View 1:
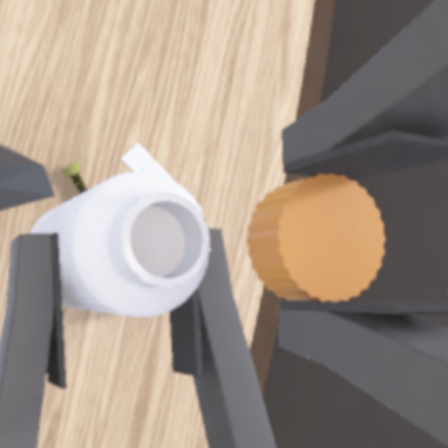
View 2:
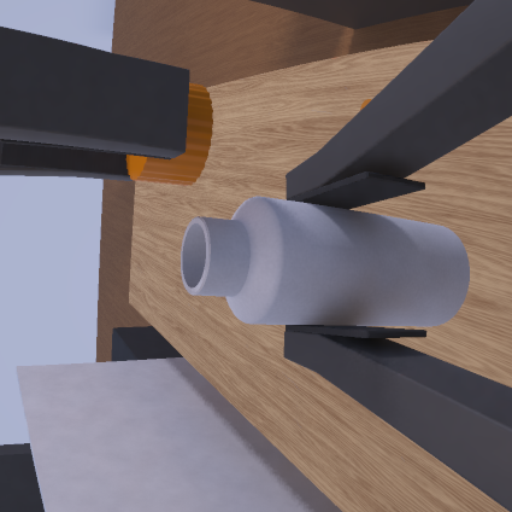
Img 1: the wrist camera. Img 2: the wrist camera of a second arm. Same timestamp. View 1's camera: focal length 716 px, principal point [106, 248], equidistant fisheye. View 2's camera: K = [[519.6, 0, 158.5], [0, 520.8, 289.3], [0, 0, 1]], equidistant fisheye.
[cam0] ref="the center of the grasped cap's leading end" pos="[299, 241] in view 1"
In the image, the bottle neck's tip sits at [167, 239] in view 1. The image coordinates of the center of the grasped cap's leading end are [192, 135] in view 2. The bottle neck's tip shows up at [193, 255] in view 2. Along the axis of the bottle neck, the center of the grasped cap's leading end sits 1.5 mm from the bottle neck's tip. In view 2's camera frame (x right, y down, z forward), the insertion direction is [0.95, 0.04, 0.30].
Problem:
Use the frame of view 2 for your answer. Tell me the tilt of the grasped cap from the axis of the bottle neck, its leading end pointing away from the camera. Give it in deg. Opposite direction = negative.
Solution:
-0.2
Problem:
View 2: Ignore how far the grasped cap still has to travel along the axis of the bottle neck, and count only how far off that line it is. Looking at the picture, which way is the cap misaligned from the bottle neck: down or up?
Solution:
Up
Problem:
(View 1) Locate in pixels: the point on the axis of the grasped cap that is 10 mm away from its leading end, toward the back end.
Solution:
[324, 238]
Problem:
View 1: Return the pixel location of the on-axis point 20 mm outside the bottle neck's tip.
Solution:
[206, 232]
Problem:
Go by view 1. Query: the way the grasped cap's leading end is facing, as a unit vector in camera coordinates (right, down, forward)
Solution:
[-0.25, 0.05, 0.97]
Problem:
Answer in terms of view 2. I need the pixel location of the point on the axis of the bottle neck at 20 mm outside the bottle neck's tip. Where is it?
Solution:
[111, 249]
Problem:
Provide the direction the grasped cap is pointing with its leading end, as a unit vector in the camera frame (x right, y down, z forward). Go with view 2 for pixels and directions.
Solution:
[0.95, 0.04, 0.30]
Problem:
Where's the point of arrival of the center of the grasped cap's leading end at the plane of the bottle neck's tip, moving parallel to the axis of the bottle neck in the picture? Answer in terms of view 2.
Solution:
[198, 136]
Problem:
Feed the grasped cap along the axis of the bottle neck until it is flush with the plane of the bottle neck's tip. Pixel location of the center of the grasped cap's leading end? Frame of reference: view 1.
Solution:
[295, 242]
